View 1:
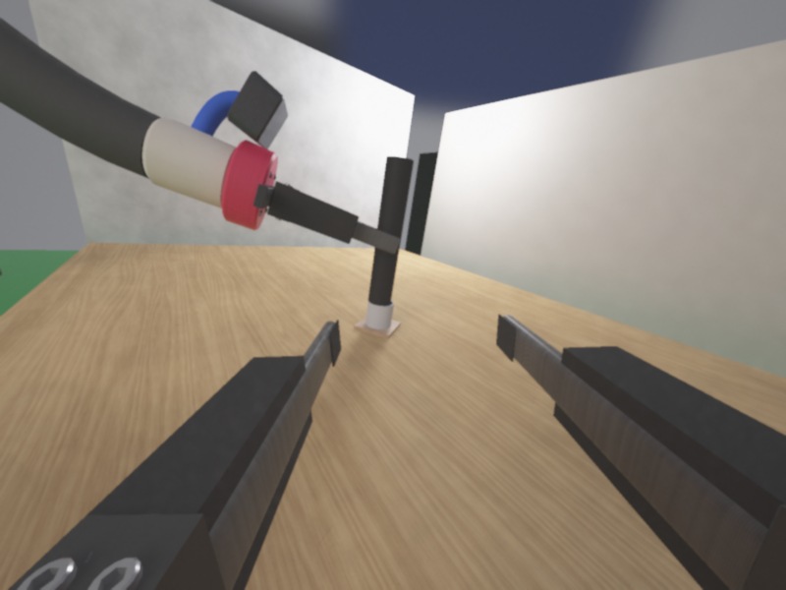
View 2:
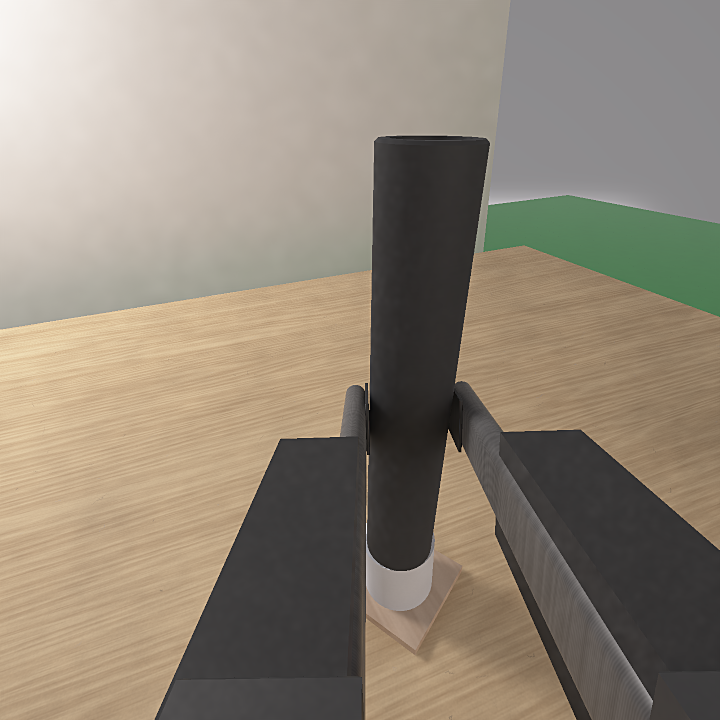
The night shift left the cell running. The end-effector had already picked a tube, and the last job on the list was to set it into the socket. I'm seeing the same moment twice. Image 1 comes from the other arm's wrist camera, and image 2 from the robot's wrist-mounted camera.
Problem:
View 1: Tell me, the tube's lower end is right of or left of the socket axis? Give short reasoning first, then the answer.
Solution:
Bottom at [379, 301], socket at [381, 301]
Gap along the axis ≈ 0.8 mm
Pushed straight in, it lands at [379, 301]
Its miss has a component of 1.9 px left
Scale that way ≈ 0.92 px/mm
Offset = 1.9 / 0.92 = 2.1 mm
So: left
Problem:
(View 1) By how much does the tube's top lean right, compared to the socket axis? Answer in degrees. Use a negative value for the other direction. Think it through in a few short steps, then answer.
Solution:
Bottom at [379, 301]
50 mm back along its center line: [385, 256]
If it were straight, that would be at [385, 255]
The difference has a component of 0.6 px right
At about 0.98 px/mm, that's 0.6 / 0.98 = 0.6 mm
Its top leans asin(0.6 / 50) = 1° that way, so its bottom points left
So: 1
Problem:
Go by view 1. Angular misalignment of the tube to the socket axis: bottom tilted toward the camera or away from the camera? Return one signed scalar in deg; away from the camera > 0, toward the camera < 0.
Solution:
3
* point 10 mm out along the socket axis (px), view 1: [382, 293]
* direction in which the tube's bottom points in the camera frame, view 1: [-0.14, 0.91, 0.38]
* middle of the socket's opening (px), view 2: [398, 537]
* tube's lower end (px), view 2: [398, 540]
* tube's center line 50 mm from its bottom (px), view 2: [406, 444]
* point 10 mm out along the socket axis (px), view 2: [398, 520]
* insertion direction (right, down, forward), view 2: [0.05, 0.86, 0.51]
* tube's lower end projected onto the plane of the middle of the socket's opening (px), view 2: [398, 541]
